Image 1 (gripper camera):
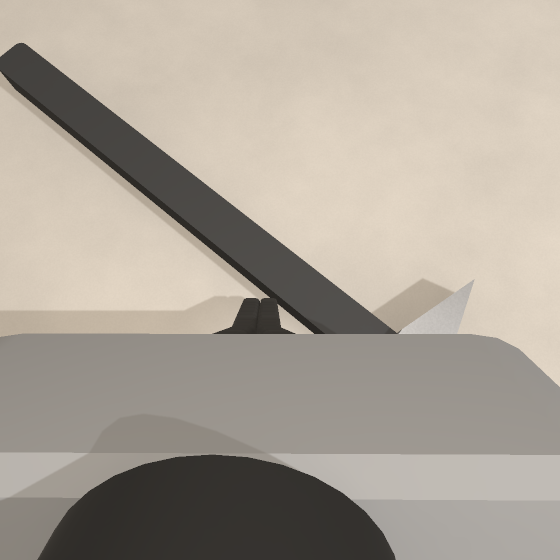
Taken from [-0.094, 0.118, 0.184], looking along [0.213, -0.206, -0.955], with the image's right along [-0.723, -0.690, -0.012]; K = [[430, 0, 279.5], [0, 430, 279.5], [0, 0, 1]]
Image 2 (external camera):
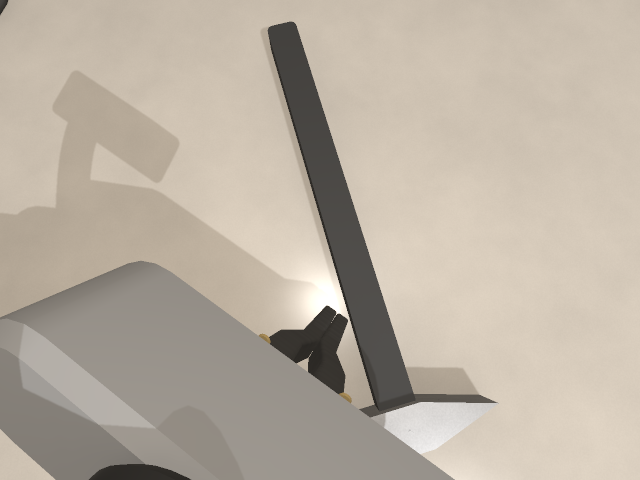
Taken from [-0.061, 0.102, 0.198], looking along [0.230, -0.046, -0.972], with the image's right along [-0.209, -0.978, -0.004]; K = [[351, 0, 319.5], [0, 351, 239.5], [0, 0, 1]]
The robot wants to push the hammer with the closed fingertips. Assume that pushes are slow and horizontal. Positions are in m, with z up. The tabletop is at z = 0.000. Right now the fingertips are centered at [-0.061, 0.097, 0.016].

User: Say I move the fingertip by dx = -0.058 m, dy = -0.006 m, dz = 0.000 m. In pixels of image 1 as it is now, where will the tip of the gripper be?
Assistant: [382, 406]

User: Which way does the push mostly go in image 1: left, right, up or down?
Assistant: right

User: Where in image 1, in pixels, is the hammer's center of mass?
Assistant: [357, 342]

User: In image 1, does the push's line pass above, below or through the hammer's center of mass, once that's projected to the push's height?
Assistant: Below it

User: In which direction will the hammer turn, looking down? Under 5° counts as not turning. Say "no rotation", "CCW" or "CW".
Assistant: CCW

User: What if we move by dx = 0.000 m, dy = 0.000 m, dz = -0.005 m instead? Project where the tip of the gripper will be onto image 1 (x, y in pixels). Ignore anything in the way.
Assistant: [261, 317]
